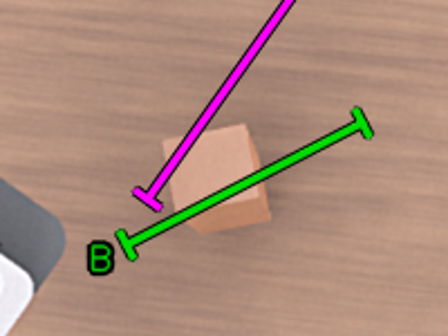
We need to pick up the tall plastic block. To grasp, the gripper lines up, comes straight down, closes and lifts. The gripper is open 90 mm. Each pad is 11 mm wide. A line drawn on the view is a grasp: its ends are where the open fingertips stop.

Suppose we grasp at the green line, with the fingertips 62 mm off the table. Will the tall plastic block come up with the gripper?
Yes
